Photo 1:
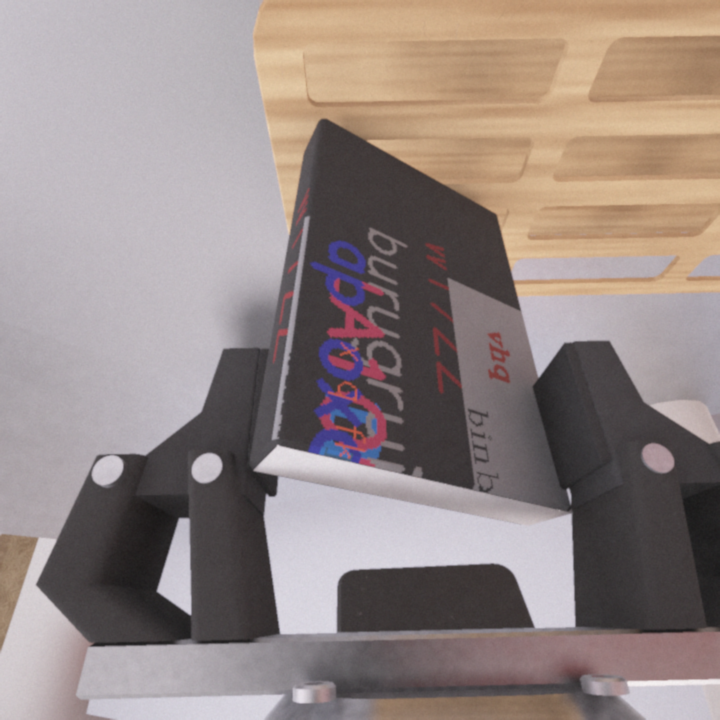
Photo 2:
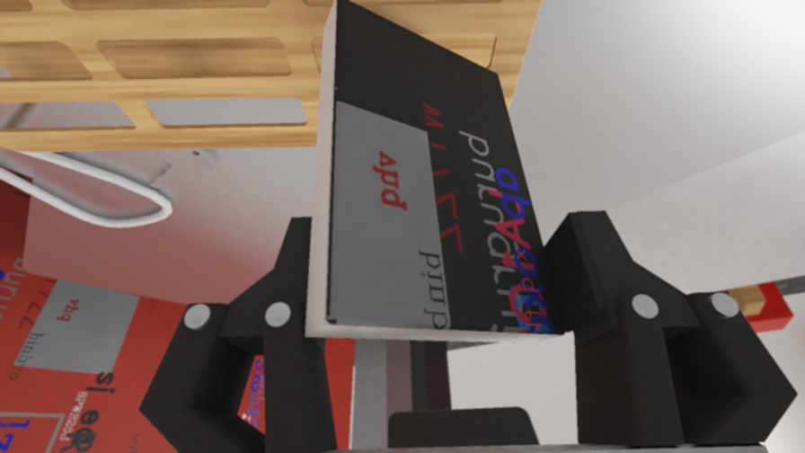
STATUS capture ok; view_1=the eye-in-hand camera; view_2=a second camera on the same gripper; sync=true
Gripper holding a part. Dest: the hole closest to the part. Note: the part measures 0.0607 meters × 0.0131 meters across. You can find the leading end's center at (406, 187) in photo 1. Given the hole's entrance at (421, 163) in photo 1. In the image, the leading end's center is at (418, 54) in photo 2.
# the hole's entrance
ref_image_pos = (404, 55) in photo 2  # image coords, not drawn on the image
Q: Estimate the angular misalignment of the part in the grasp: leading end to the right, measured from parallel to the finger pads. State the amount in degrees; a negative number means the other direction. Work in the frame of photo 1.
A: 2

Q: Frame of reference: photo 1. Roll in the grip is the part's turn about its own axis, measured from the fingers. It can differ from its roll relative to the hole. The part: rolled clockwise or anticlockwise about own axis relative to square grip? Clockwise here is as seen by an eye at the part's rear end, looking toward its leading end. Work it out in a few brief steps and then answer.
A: Across its leading end, its midline runs from (312, 136) to (484, 229)
Square in the fingers, that would run from (304, 186) to (509, 187)
So it's rolled about 29° clockwise
Final answer: Clockwise

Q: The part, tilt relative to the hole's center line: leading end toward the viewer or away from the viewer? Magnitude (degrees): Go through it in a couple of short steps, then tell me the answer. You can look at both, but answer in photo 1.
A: Leading end at (406, 187)
50 mm back along its center line: (414, 317)
If it were straight, that would be at (421, 327)
The difference has a component of 10.5 px toward the viewer
At about 2.49 px/mm, that's 10.5 / 2.49 = 4.2 mm
Its rear end leans asin(4.2 / 50) = 5° that way, so its leading end points away from the viewer
Final answer: 5 deg away

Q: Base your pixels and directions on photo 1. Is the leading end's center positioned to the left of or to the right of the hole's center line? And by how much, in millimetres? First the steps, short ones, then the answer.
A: Leading end at (406, 187), hole at (421, 163)
Gap along the axis ≈ 5.7 mm
Pushed straight in, it lands at (404, 174)
Its miss has a component of 18.1 px to the left
Scale that way ≈ 3.44 px/mm
Offset = 18.1 / 3.44 = 5.3 mm
Final answer: 5.3 mm left

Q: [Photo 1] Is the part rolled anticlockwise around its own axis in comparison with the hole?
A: No

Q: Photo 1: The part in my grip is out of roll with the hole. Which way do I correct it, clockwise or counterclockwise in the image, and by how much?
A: Counterclockwise, by 29°.

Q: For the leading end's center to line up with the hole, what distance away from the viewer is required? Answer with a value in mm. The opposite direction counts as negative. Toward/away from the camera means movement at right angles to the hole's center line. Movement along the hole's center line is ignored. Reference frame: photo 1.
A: -2.7

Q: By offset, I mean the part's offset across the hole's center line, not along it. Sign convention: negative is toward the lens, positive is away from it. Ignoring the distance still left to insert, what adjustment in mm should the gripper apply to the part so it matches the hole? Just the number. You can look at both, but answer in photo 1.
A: -2.7
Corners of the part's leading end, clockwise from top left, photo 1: (321, 117), (497, 215), (472, 241), (303, 154)
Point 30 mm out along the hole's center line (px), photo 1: (432, 236)
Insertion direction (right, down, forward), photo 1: [-0.02, -0.86, 0.51]
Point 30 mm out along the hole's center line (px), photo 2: (406, 114)
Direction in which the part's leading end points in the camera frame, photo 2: [-0.06, -0.89, 0.45]
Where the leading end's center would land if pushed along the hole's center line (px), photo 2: (417, 44)
